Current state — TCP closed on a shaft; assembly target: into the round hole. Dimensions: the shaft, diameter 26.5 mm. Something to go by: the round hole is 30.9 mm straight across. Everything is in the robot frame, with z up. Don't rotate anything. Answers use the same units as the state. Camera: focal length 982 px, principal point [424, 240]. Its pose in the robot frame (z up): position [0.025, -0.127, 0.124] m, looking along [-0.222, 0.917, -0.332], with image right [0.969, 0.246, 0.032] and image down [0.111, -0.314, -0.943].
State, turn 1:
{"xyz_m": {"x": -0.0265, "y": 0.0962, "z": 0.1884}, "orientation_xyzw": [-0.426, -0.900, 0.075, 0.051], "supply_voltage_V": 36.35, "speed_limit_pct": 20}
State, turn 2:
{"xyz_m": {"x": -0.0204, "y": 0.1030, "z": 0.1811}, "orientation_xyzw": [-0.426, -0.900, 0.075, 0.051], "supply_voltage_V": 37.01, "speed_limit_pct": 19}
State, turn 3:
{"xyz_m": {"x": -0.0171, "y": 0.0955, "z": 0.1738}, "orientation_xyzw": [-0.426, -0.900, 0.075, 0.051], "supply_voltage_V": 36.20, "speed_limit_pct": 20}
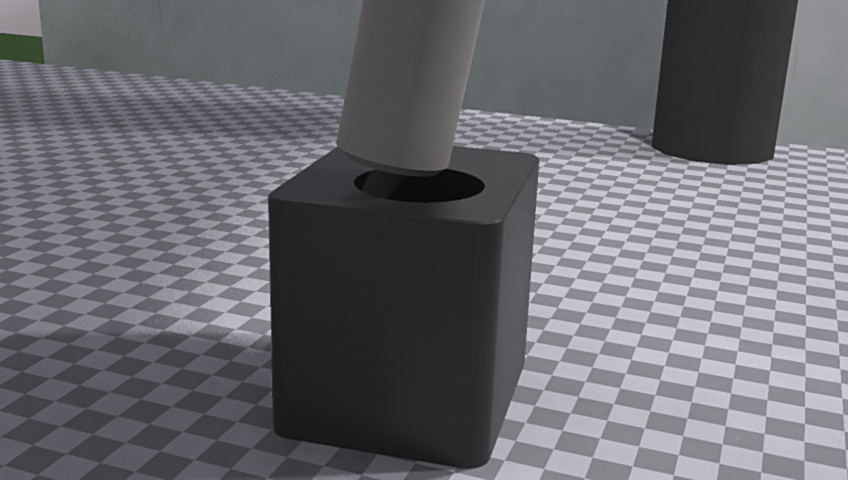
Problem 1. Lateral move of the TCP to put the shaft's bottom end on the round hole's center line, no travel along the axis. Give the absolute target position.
{"x": -0.0109, "y": 0.0988, "z": 0.1738}
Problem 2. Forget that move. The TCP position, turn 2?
{"x": -0.0204, "y": 0.1030, "z": 0.1811}
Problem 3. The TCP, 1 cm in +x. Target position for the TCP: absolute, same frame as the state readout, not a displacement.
{"x": -0.0071, "y": 0.0955, "z": 0.1738}
